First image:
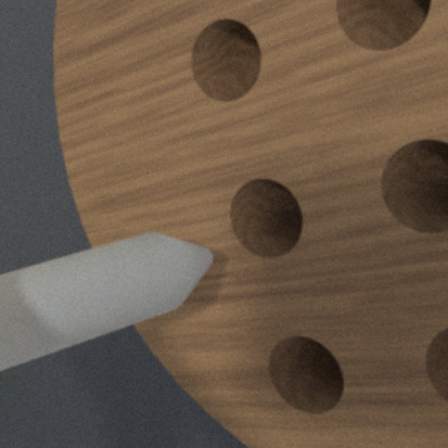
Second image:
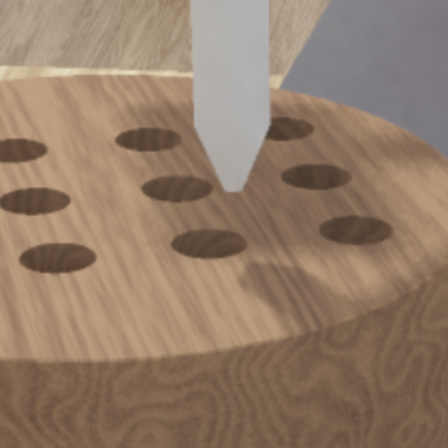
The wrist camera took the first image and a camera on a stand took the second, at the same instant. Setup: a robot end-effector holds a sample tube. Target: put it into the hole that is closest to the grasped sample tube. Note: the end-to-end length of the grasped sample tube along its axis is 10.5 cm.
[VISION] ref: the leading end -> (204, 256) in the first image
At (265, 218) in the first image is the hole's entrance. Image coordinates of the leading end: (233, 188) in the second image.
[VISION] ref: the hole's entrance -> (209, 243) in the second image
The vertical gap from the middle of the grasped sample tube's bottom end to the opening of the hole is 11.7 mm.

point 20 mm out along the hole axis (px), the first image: (185, 244)
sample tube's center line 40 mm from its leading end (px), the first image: (25, 314)
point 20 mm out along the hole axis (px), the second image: (208, 137)
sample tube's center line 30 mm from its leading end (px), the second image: (230, 20)
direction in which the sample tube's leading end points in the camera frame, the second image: [0.01, 0.87, 0.49]
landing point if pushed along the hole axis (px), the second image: (233, 250)
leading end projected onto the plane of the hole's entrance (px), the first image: (249, 241)
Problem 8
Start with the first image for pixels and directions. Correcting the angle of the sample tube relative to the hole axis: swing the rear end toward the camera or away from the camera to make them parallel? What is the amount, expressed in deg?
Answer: away, 1 deg
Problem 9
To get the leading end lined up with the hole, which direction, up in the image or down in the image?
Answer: up
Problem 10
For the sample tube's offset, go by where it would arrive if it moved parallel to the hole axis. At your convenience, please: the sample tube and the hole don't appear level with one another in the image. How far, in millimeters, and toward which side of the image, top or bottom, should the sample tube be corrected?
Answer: Toward the top, 3.0 mm
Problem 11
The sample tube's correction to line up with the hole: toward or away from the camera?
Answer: Toward
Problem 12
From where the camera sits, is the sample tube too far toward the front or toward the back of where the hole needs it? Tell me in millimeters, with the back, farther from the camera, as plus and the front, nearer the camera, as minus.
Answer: +4.4 mm
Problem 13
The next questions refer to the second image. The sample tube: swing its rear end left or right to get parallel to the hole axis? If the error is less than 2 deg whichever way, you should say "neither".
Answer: neither
